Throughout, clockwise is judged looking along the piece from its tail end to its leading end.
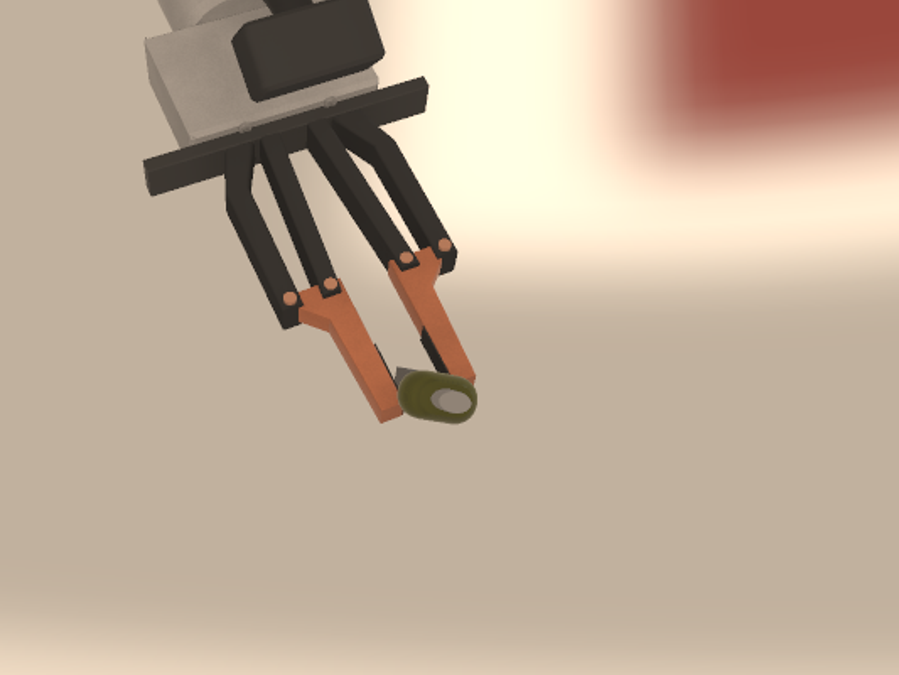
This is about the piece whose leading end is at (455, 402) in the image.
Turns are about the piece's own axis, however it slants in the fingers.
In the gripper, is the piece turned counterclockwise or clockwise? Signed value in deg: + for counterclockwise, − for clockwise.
29
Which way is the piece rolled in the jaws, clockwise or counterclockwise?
counterclockwise
